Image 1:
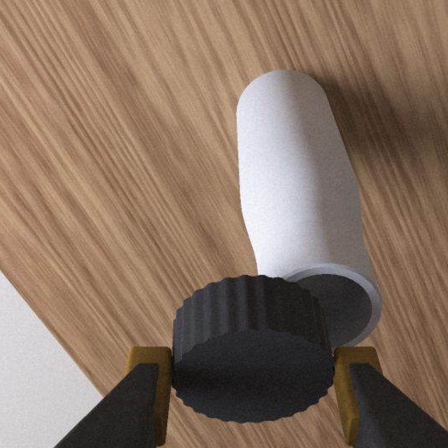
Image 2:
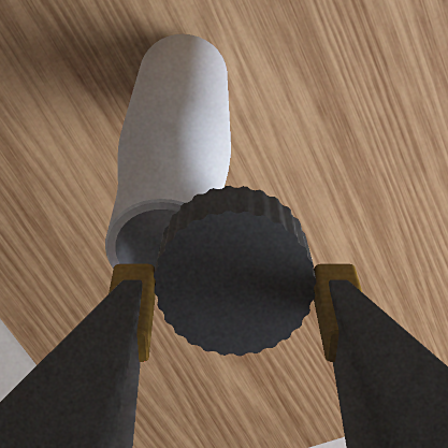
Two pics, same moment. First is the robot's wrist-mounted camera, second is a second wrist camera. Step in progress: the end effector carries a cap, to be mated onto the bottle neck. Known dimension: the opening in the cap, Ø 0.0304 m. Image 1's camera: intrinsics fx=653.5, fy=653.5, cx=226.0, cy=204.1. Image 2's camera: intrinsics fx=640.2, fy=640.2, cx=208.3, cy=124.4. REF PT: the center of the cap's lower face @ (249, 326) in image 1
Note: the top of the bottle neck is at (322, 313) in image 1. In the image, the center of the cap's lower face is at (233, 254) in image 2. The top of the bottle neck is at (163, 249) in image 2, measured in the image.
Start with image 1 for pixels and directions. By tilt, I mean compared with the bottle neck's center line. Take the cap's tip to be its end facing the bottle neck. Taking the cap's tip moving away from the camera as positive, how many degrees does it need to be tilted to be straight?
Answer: 9.9°
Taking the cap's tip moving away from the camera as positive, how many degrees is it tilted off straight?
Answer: -9.9°
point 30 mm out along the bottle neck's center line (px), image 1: (341, 412)
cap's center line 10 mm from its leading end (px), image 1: (252, 361)
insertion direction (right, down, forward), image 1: [-0.01, -0.52, 0.85]
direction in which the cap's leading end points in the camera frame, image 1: [-0.03, -0.66, 0.75]
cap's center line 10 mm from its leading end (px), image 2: (234, 275)
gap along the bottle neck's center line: 3 mm
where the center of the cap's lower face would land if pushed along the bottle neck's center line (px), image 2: (233, 246)
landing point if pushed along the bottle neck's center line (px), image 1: (249, 316)
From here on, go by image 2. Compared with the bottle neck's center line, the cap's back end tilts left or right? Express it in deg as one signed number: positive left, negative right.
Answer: 1.7
